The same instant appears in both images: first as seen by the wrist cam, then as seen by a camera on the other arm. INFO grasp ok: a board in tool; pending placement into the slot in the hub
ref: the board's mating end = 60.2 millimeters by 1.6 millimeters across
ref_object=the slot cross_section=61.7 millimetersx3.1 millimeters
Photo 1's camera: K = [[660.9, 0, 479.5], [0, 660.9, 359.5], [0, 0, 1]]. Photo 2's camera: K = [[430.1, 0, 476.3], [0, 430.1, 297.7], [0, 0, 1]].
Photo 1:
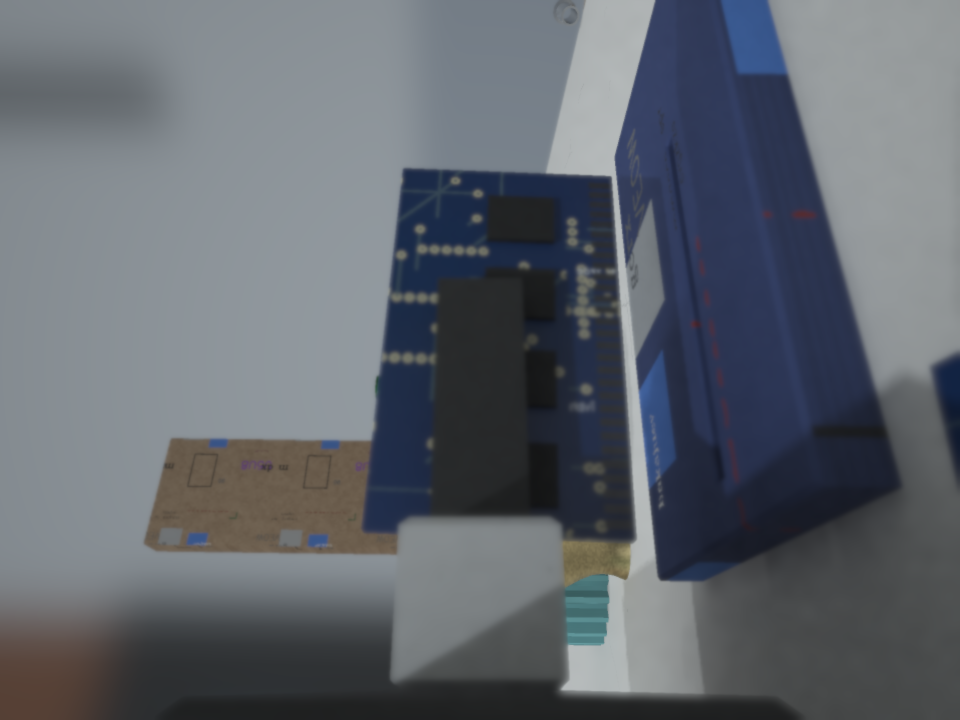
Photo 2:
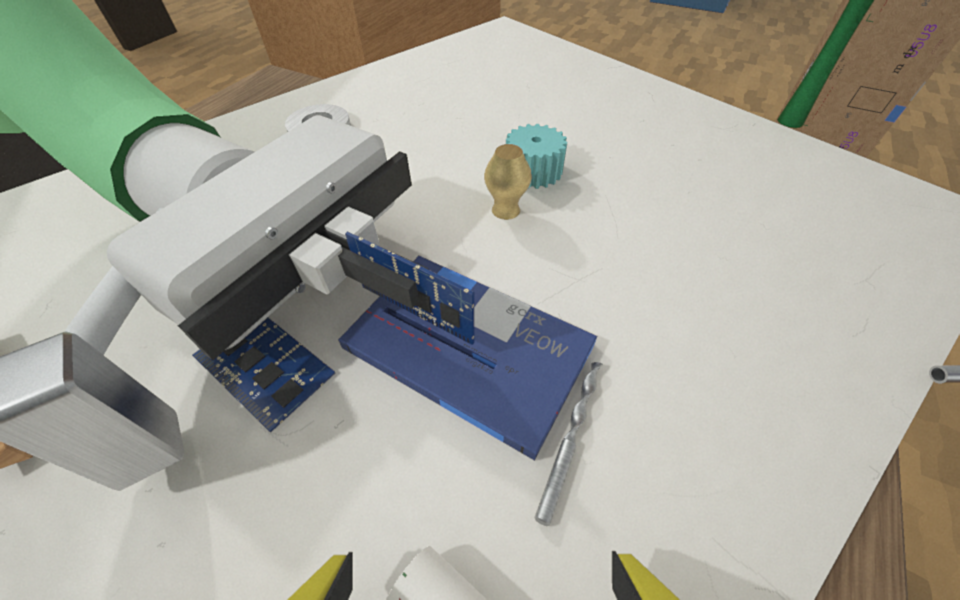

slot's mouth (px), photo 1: [690, 287]
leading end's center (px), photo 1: [621, 336]
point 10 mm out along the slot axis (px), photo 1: [626, 286]
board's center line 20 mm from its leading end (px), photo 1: [487, 330]
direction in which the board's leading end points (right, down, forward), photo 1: [1.00, 0.04, 0.00]
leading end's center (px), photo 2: [416, 314]
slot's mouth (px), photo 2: [437, 335]
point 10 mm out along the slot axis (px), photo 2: [435, 323]
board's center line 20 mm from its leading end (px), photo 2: [410, 285]
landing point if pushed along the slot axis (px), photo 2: [419, 329]
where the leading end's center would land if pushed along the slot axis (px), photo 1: [701, 337]

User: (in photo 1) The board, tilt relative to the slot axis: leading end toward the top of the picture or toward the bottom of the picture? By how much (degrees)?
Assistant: 1° down

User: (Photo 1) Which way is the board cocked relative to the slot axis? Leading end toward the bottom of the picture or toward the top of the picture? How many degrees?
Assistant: 1° down

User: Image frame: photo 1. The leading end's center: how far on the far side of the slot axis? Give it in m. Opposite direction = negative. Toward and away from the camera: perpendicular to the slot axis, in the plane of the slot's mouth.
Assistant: -0.006

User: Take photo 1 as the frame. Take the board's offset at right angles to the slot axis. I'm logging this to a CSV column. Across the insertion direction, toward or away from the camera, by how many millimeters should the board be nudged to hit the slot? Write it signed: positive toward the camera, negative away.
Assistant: -6

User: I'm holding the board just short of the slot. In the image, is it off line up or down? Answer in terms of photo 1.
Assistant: down

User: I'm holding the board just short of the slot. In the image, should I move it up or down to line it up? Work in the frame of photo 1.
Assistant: up

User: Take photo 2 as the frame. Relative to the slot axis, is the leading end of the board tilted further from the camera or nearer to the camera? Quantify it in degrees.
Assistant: 1° further

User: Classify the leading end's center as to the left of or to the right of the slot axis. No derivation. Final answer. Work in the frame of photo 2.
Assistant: left
